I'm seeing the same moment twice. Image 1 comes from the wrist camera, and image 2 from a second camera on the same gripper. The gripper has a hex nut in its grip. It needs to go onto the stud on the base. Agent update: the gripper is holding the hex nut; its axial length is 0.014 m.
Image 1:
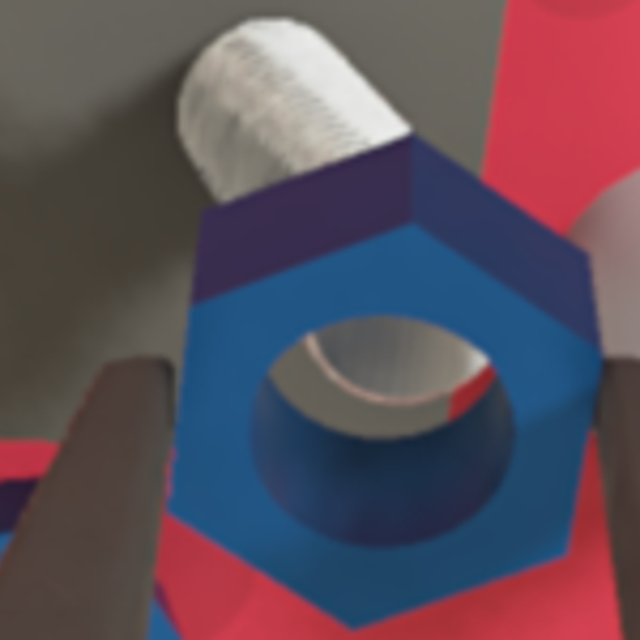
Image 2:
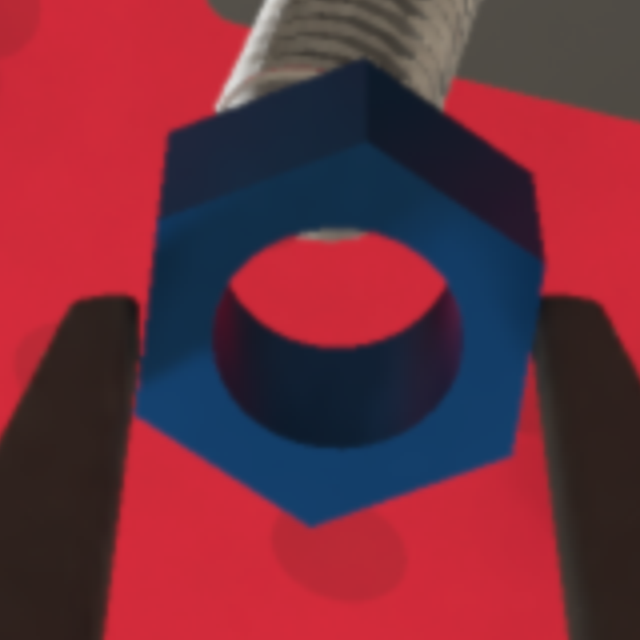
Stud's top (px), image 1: [410, 300]
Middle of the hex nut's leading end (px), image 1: [382, 328]
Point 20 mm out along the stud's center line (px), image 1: [485, 399]
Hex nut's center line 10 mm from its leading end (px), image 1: [382, 405]
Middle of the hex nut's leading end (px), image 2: [337, 243]
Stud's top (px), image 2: [310, 160]
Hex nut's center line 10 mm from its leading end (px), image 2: [337, 314]
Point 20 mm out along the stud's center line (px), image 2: [241, 330]
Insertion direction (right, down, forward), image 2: [0.23, -0.53, 0.82]
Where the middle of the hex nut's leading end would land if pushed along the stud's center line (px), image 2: [362, 178]
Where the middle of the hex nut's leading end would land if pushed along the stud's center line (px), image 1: [355, 291]
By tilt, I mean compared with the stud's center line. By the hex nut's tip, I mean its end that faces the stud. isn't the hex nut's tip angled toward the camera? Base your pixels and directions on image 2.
no
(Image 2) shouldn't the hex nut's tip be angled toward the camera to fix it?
yes
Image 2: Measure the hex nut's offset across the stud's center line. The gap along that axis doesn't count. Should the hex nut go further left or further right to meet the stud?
left
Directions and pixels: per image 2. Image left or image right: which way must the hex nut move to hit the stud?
Image left
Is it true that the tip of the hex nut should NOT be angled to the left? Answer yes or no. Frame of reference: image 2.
yes
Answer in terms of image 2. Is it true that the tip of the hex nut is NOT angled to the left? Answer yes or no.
no
